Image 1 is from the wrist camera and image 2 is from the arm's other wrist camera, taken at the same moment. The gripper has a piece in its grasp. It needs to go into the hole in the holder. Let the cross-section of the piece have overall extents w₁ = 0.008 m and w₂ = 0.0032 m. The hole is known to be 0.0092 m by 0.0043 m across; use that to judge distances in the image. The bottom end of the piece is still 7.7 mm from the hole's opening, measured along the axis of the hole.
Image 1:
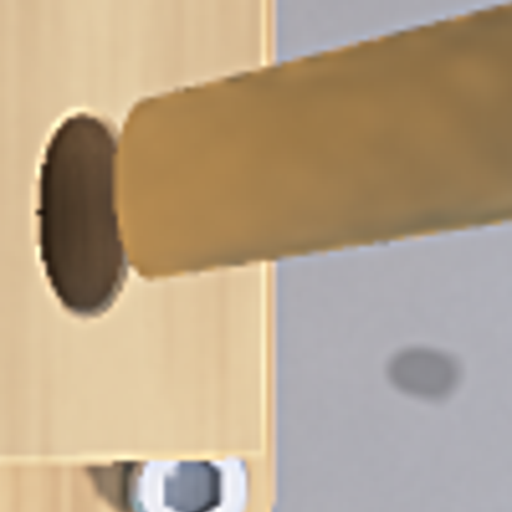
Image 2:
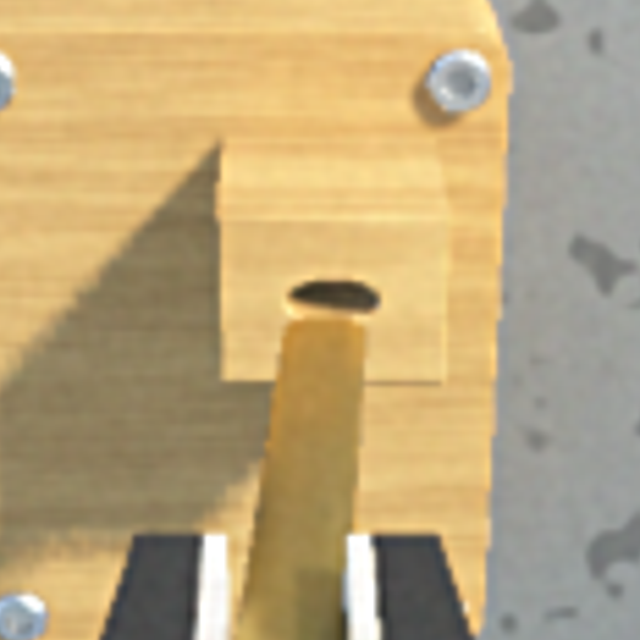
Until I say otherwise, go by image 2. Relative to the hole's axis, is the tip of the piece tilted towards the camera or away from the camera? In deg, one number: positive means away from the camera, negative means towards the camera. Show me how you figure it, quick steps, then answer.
If it were straight, the piece would be seen about 22° from end-on
It's seen about 22° from end-on
Its tail end leans 22 - 22 = 0°
Answer: 0

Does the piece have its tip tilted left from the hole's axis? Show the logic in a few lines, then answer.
Tip at x=325, y=331
50 mm back along its center line: x=298, y=576
If it were straight, that would be at x=336, y=583
The difference has a component of 37.2 px left
At about 13.33 px/mm, that's 37.2 / 13.33 = 2.8 mm
Its tail end leans asin(2.8 / 50) = 3° that way, so its tip points right
Answer: No

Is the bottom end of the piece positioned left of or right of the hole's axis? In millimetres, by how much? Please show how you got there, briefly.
Tip at x=325, y=331, hole at x=332, y=301
Gap along the axis ≈ 7.7 mm
Pushed straight in, it lands at x=324, y=301
Its miss has a component of 8.5 px left
Scale that way ≈ 10.06 px/mm
Offset = 8.5 / 10.06 = 0.8 mm
Answer: 0.8 mm left
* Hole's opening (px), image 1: x=85, y=212
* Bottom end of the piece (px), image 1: x=147, y=189
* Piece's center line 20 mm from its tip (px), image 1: x=340, y=148
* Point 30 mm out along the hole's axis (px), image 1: x=360, y=196
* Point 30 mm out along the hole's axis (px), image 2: x=339, y=428
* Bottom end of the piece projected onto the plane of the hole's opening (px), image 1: x=84, y=194
